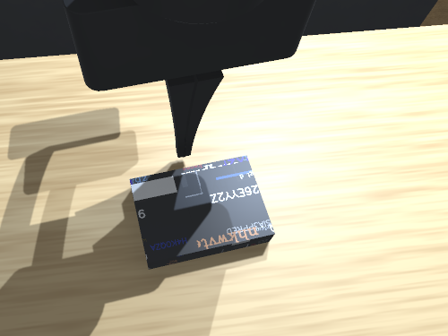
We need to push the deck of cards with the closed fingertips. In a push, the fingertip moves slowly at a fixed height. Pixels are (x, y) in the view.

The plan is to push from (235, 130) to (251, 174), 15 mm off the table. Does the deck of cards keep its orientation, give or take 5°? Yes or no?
No
